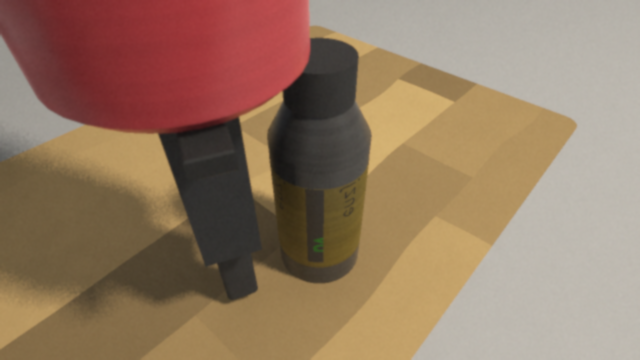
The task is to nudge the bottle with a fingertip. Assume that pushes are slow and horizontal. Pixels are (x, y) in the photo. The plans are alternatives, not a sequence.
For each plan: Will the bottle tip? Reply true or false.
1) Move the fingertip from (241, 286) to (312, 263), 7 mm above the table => false
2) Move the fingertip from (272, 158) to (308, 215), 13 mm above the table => false
